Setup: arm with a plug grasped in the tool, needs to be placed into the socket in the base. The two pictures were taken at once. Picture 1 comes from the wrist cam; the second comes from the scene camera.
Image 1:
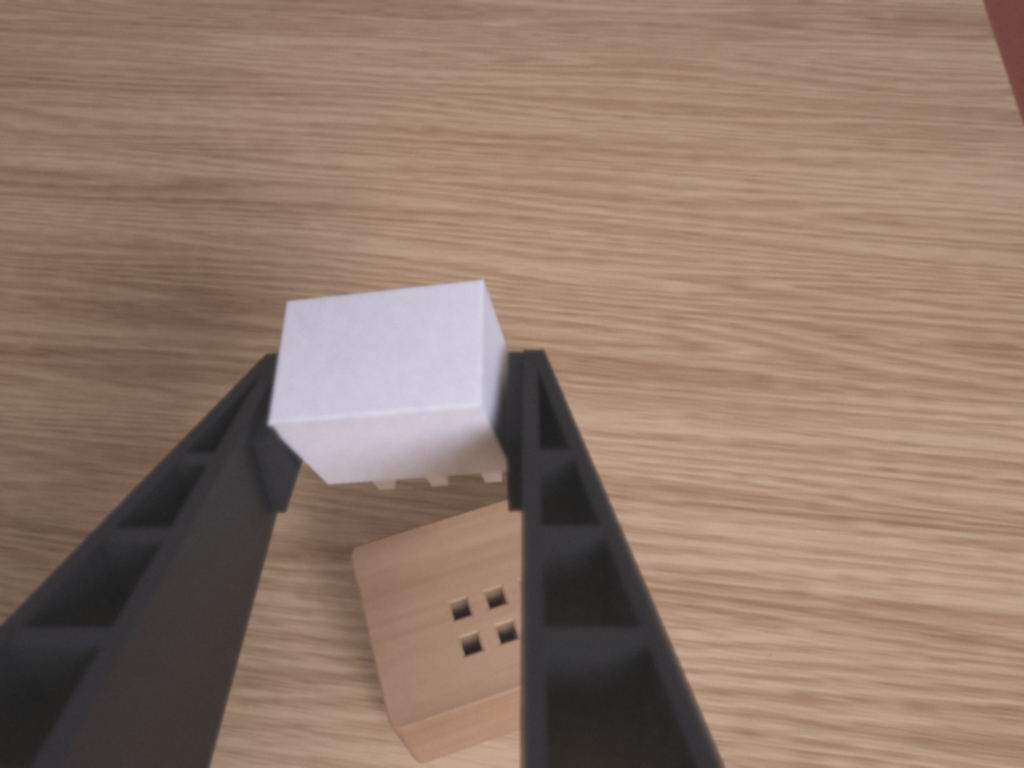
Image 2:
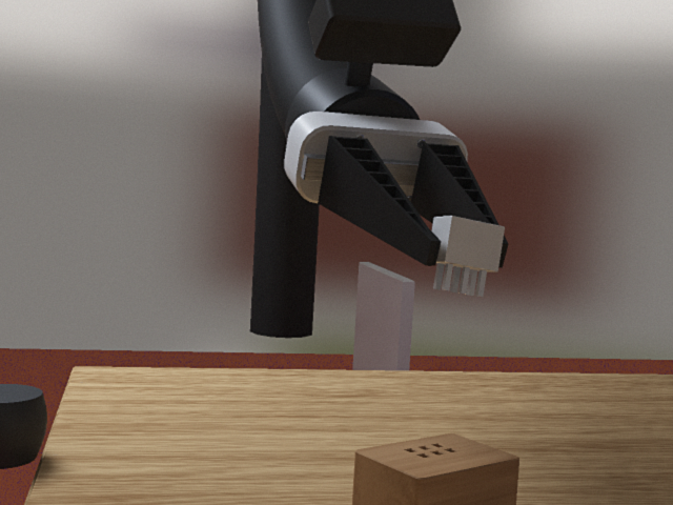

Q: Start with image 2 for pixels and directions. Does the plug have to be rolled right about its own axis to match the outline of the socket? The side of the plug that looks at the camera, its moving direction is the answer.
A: yes
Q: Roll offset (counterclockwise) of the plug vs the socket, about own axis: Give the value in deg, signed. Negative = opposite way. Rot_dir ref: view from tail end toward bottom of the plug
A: -19
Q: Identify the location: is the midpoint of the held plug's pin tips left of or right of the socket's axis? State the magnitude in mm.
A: 6.5 mm right
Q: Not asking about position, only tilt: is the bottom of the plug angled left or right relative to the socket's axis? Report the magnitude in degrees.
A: 5° left
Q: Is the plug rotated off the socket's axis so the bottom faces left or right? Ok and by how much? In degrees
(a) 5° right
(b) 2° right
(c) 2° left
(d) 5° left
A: d
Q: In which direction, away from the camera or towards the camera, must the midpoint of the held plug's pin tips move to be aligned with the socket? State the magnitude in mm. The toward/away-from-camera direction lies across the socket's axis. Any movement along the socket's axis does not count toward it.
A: 1.1 mm towards
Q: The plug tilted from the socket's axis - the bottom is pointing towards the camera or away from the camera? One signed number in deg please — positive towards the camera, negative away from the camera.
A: 8
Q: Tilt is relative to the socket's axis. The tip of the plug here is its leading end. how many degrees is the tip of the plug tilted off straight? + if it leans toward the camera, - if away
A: +8°
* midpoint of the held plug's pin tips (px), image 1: [441, 453]
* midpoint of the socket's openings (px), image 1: [501, 614]
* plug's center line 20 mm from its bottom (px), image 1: [402, 390]
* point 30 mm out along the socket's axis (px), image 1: [494, 561]
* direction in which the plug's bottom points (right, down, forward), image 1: [0.18, 0.47, 0.86]
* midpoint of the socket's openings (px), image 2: [431, 450]
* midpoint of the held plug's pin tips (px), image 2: [457, 292]
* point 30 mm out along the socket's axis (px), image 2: [436, 381]
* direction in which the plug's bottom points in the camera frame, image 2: [-0.16, 0.99, -0.06]
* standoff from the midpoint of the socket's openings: 68.2 mm
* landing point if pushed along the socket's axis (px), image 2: [446, 451]
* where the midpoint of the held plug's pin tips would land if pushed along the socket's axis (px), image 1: [472, 605]
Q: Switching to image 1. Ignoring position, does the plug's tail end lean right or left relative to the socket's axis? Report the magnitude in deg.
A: 9° left
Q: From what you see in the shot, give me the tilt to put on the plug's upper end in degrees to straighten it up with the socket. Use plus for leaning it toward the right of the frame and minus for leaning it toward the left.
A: 9°
